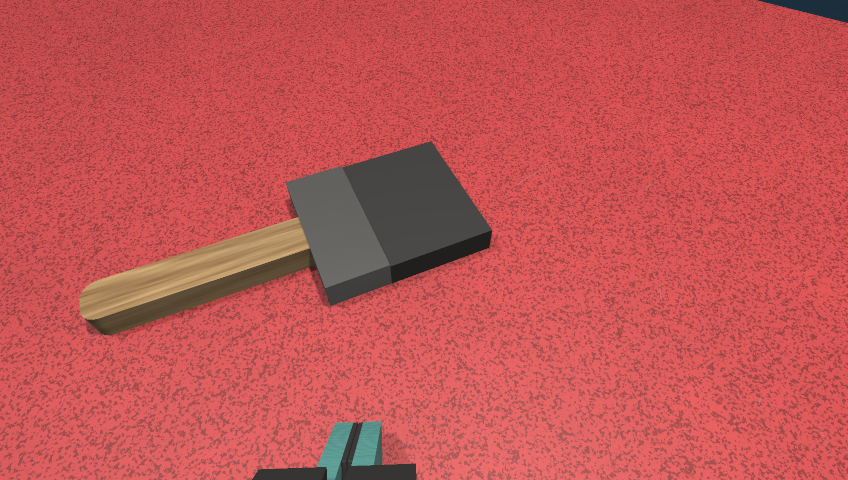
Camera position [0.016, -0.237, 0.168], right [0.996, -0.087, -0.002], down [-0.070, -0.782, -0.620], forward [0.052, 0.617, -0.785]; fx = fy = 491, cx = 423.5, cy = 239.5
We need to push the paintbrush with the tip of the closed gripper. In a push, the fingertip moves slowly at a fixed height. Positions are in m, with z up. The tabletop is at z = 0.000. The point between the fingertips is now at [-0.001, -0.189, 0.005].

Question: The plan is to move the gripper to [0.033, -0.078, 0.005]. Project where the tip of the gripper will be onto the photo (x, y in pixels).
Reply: [433, 187]

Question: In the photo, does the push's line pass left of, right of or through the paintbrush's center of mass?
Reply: Right of it

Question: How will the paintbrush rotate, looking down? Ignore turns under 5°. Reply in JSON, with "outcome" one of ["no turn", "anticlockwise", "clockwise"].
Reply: {"outcome": "anticlockwise"}
